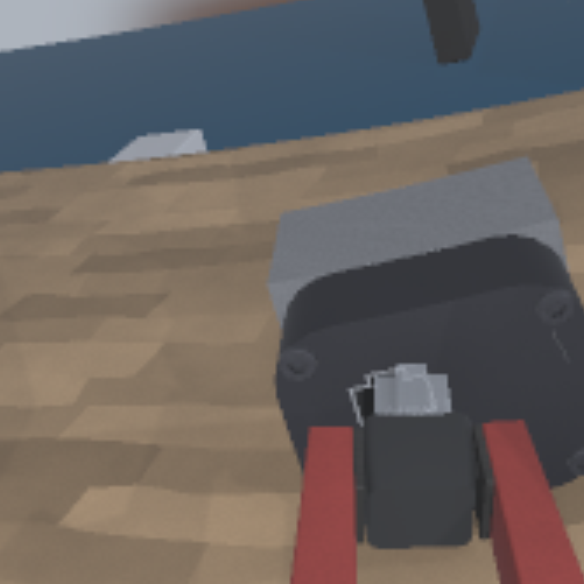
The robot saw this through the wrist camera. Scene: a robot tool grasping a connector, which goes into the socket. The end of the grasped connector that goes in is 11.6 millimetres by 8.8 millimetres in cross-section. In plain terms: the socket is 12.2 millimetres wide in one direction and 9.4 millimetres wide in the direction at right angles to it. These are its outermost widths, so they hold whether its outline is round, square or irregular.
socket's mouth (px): [393, 400]
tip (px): [409, 389]
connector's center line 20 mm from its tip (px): [416, 465]
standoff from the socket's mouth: 3.3 mm
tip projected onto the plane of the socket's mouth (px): [409, 379]

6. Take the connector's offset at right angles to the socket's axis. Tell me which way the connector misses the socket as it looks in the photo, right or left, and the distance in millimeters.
Right, 2.8 millimeters

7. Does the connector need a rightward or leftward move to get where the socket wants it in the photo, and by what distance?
Leftward, 2.8 mm

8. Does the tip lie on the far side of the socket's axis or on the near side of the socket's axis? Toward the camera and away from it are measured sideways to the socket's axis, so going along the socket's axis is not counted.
near side

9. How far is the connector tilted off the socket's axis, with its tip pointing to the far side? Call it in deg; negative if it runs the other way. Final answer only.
-3

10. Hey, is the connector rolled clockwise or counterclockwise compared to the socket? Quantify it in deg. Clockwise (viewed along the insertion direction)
14° clockwise
